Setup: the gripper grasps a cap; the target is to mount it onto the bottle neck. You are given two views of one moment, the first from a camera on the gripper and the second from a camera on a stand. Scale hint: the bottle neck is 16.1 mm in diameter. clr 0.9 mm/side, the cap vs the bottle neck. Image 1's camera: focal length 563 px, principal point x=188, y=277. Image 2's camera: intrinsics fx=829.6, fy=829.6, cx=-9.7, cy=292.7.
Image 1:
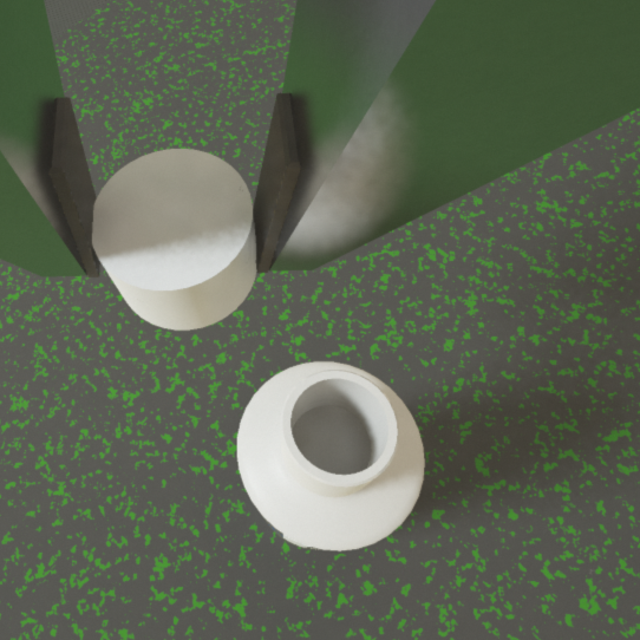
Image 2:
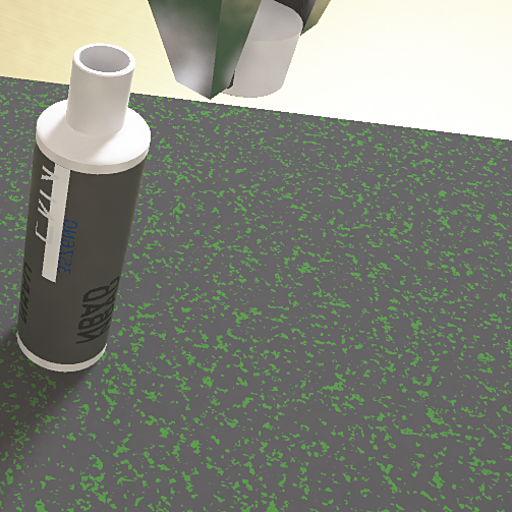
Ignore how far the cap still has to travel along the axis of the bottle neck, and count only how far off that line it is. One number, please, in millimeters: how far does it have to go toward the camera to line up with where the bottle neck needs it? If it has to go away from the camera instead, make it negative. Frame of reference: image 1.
+27.5 mm
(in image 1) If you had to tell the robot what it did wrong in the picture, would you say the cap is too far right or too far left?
I'd say it's too far left.
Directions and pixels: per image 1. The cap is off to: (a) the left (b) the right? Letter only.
a
